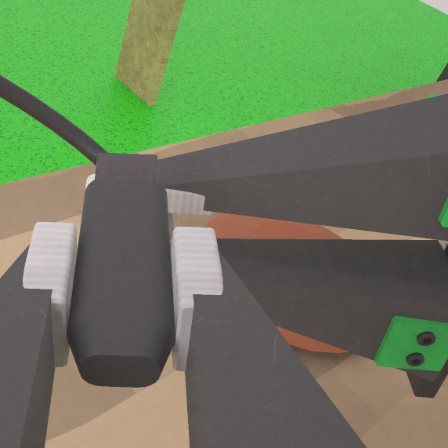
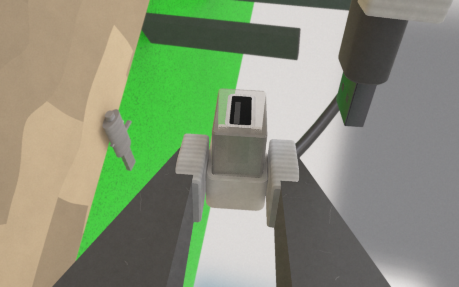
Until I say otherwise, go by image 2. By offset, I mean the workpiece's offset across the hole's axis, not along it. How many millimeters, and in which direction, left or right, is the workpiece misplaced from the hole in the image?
26.0 mm, right

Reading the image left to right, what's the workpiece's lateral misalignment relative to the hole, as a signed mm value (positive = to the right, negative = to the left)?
+26.0 mm

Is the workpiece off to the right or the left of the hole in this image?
The right
